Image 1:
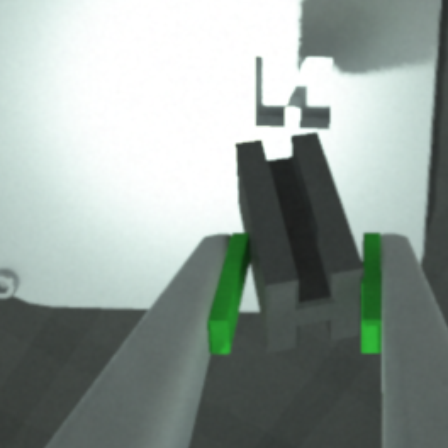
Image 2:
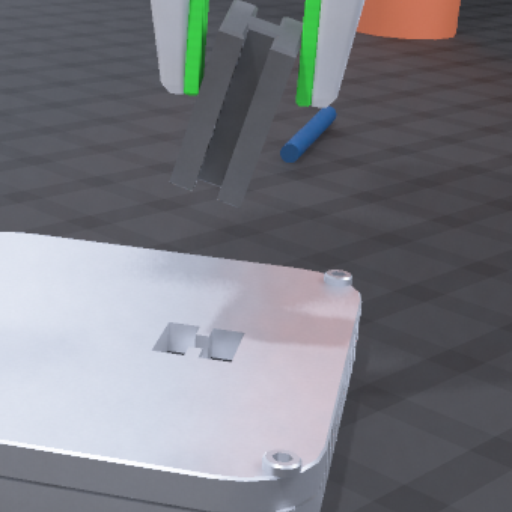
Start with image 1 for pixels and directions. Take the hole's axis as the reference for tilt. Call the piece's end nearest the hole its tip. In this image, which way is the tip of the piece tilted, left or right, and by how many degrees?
Left, 18 degrees
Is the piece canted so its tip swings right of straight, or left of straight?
Left
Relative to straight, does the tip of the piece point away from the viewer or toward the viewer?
toward
